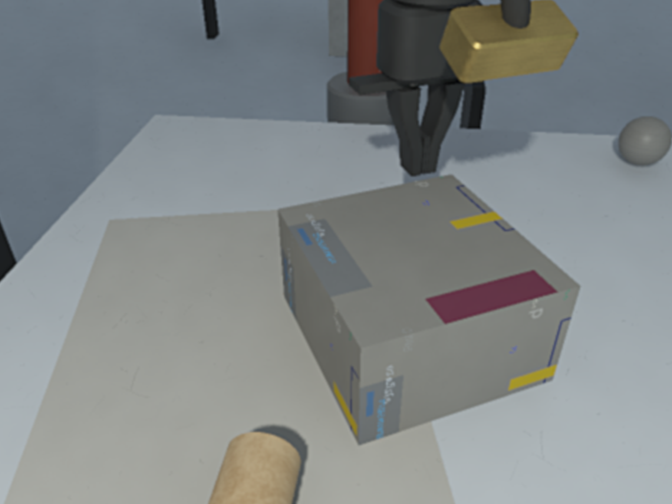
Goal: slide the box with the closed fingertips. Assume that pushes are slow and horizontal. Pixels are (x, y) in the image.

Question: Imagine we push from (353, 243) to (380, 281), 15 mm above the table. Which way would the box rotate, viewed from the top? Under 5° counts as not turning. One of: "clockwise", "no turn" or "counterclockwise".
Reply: no turn
